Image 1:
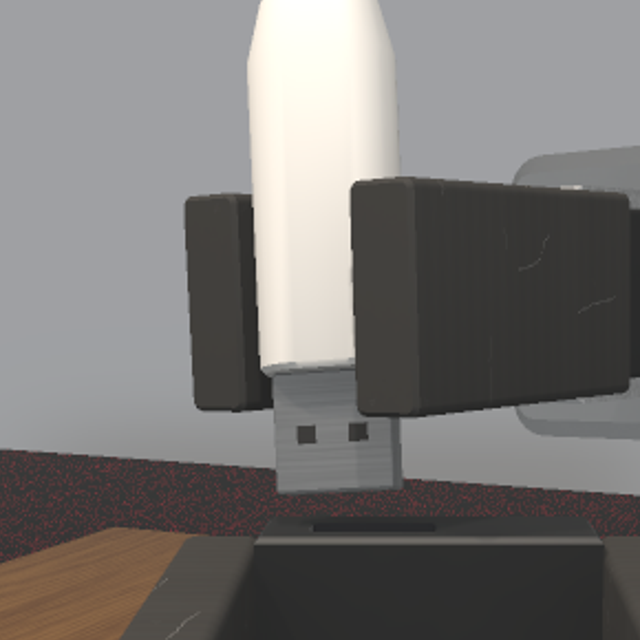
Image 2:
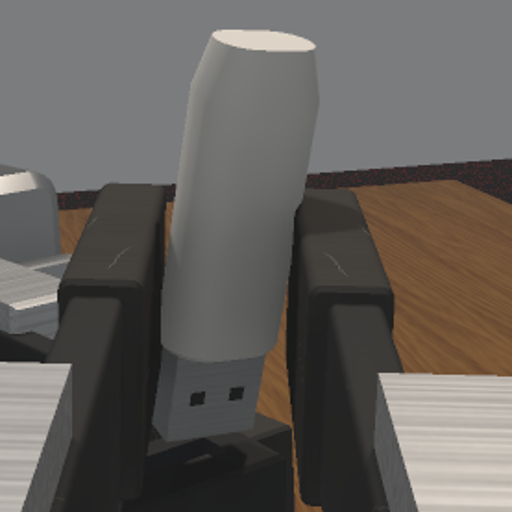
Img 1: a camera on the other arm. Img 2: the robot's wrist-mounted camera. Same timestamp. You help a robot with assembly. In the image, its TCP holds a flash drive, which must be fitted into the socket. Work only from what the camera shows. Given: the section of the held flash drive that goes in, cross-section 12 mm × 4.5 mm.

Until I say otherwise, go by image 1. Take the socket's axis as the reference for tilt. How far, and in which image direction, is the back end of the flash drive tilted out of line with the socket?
2° to the left
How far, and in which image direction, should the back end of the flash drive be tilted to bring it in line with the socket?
2° to the right
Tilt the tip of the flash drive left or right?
Left
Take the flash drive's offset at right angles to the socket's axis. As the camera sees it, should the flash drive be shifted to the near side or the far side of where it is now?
the near side
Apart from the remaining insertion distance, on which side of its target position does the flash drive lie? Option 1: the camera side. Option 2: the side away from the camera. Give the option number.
2
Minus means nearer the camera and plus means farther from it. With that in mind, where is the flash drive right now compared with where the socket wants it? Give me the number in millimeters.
+1 mm
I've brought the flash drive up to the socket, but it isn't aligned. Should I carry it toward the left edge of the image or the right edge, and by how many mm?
The right edge, 3 mm
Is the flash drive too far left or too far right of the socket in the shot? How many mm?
Left, 3 mm
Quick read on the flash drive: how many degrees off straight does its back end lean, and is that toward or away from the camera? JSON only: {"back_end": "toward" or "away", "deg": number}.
{"back_end": "away", "deg": 10}
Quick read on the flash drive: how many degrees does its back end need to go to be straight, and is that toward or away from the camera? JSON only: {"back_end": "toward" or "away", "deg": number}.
{"back_end": "toward", "deg": 10}
